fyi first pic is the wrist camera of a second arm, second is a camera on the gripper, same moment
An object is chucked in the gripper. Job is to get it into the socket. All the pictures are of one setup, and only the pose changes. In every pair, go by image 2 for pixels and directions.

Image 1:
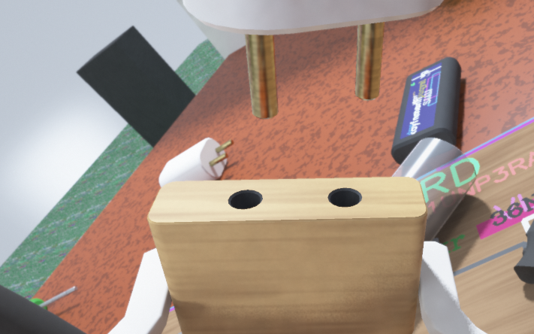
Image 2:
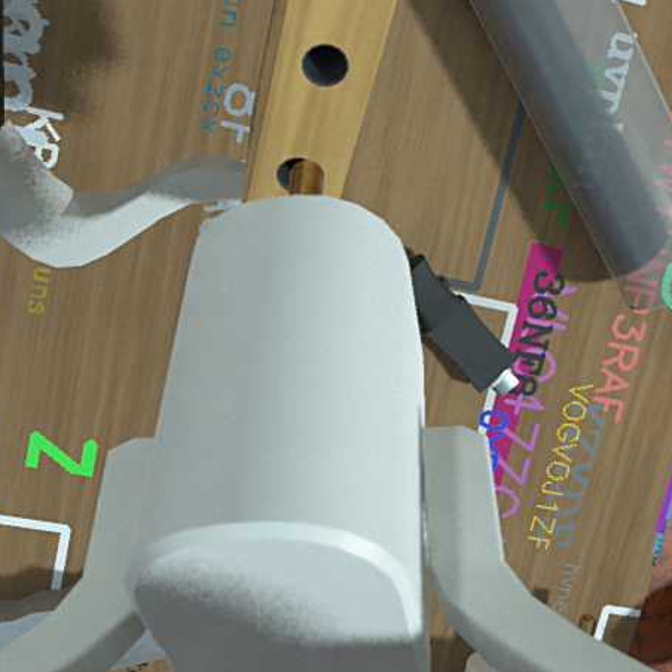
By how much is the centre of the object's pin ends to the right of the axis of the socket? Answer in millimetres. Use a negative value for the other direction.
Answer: 1.7
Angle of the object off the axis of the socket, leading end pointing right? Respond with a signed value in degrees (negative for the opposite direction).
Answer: 2
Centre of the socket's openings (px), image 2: x=310, y=123
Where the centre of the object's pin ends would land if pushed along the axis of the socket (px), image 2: x=322, y=155

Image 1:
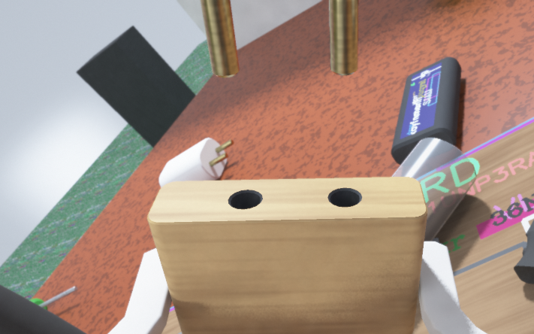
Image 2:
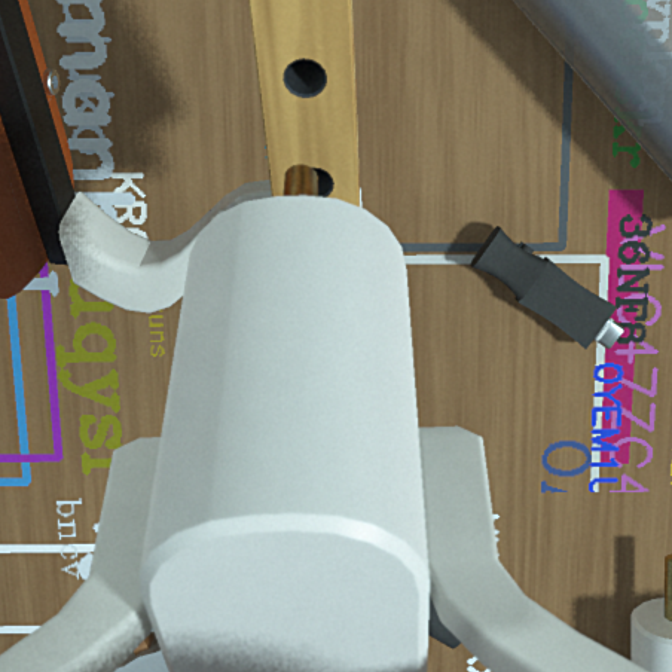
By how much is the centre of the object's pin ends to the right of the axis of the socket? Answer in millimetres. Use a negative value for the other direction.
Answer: 0.0
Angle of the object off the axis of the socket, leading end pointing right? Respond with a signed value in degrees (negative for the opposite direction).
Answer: 0
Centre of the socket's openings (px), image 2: x=309, y=133
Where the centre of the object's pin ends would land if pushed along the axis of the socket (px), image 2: x=309, y=133

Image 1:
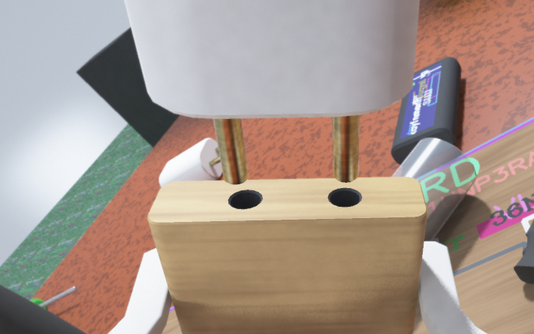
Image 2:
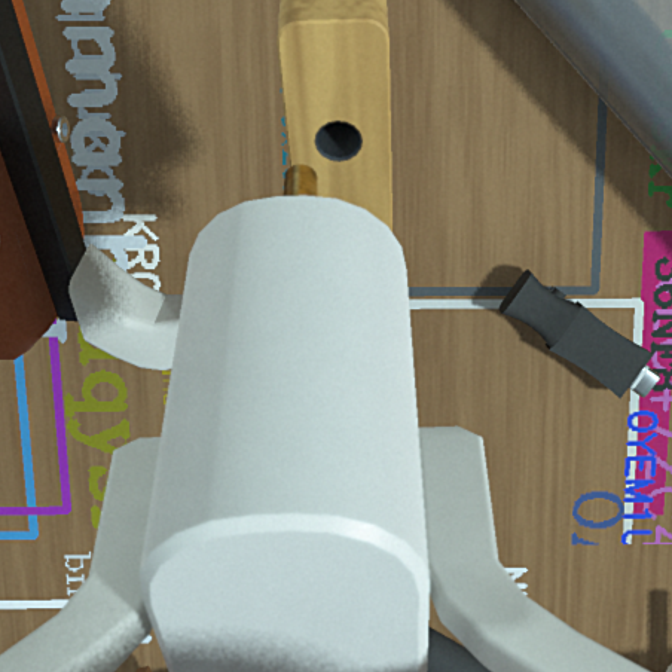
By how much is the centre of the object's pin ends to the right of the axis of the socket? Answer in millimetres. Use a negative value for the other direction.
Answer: -5.0
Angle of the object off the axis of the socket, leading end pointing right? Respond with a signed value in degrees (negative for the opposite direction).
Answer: 0
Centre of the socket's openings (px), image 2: x=342, y=198
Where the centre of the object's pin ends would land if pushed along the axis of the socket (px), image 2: x=307, y=199

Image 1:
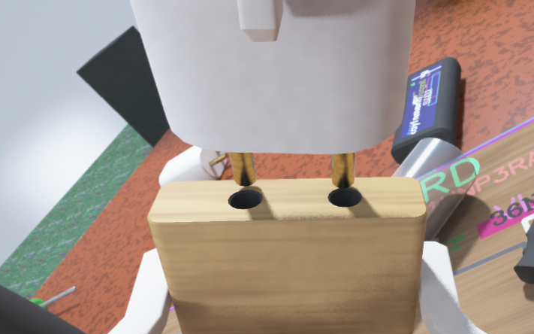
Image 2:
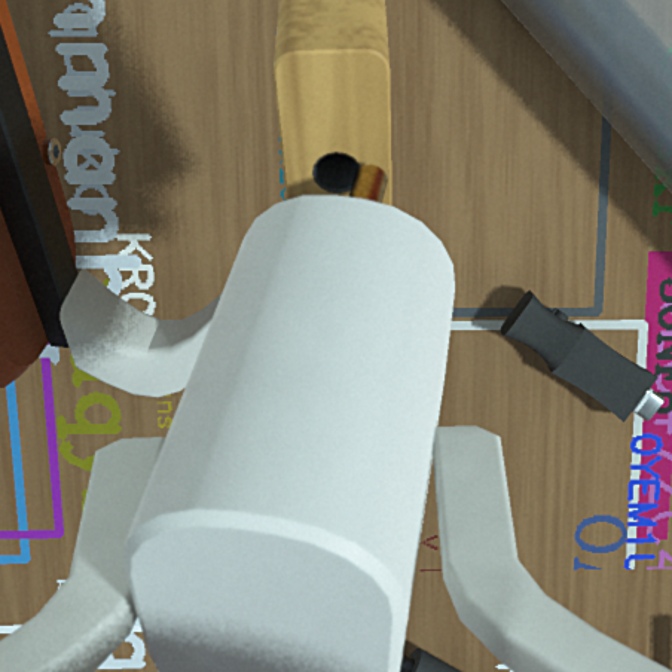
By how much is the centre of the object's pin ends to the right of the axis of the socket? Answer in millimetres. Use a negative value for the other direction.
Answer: 4.0
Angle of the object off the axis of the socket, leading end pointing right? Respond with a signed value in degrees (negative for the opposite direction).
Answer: 11
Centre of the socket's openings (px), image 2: x=340, y=230
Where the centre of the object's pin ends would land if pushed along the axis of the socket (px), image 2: x=369, y=227

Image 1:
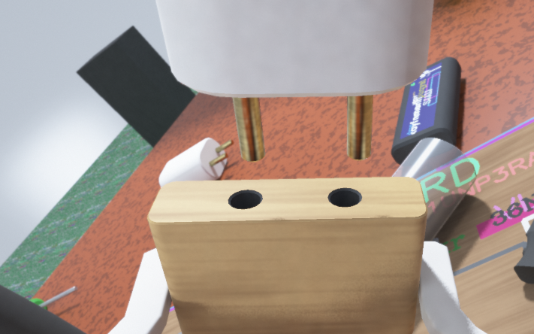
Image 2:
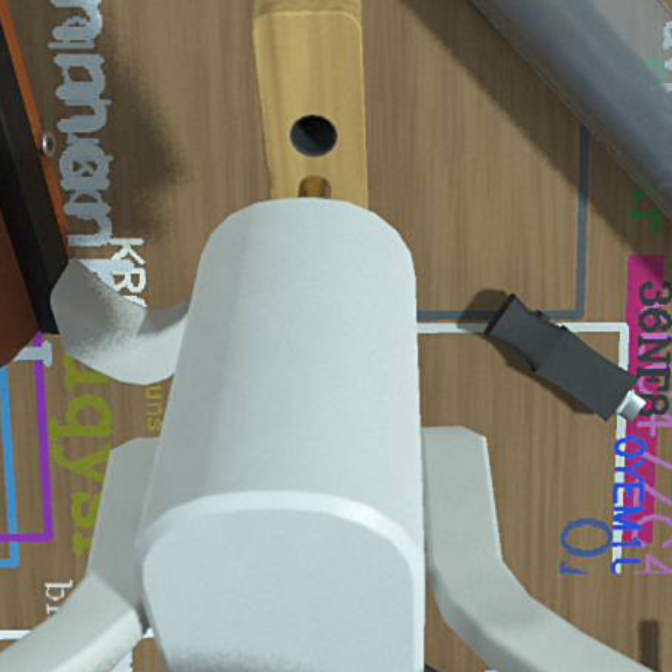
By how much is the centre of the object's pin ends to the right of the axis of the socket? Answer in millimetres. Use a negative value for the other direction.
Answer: 0.5
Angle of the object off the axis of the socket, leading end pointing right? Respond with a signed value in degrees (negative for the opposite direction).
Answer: 2
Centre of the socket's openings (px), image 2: x=317, y=194
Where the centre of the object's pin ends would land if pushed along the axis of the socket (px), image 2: x=320, y=209
